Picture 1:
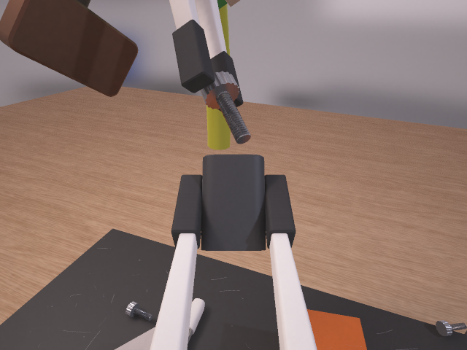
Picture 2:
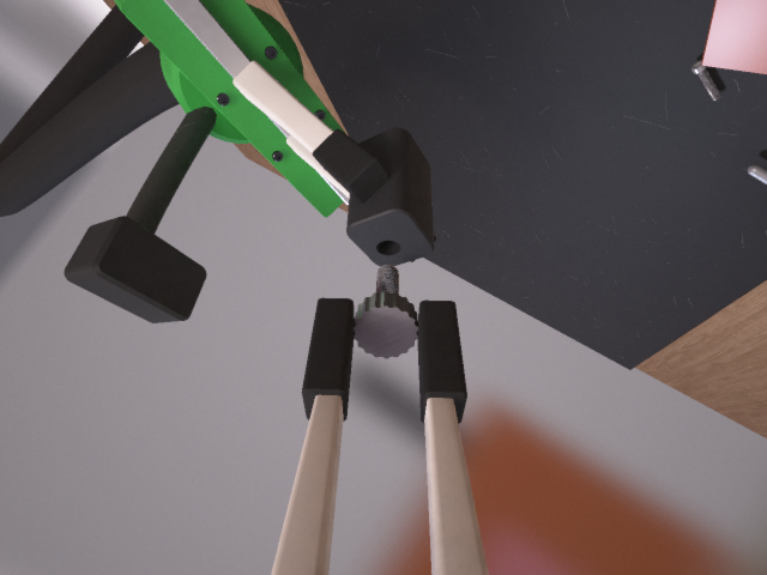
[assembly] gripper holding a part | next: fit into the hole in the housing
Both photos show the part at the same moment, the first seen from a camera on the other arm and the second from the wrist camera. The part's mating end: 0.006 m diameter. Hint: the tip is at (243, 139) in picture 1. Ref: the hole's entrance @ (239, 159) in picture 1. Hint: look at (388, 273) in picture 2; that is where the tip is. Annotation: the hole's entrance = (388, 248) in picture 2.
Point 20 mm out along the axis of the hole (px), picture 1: (238, 107)
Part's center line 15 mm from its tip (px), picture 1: (228, 108)
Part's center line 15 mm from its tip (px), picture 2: (386, 304)
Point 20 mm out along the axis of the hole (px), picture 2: (387, 311)
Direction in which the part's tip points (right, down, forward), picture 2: [0.03, -0.51, 0.86]
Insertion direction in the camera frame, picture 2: [0.02, -0.84, 0.55]
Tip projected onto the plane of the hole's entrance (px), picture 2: (388, 252)
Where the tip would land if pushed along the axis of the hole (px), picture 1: (244, 158)
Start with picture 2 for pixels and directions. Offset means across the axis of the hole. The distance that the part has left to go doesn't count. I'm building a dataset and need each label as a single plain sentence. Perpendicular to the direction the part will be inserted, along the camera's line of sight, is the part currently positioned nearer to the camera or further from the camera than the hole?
It is positioned further from the camera.
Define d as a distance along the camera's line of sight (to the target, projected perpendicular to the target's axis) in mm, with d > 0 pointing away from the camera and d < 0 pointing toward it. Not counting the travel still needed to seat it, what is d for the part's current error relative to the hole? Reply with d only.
2
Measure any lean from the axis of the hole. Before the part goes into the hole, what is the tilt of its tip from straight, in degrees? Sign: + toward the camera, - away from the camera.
-26°
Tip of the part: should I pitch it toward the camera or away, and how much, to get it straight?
Toward, 26°
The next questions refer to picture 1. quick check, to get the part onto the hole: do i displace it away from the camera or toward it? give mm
away from the camera, 1 mm
